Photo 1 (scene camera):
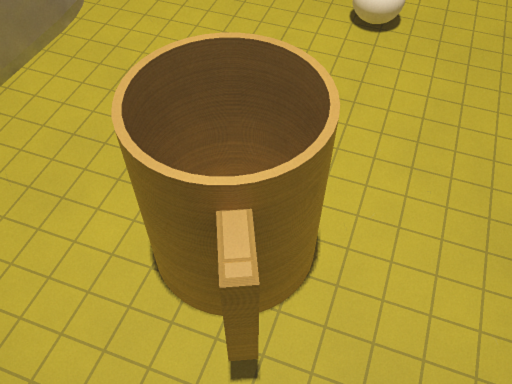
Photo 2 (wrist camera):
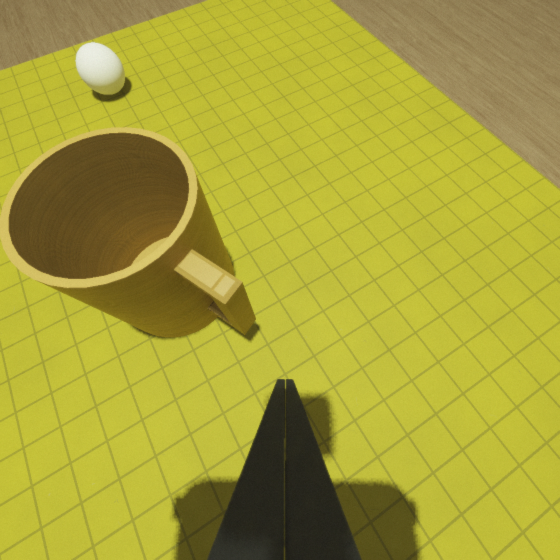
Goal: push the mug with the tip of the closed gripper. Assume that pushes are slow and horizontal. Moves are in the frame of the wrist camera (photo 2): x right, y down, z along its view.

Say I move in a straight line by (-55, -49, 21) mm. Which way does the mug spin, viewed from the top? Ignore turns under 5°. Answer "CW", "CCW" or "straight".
straight

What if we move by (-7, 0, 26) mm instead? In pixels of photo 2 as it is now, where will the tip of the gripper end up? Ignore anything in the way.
(271, 366)

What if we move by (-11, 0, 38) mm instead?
(264, 360)
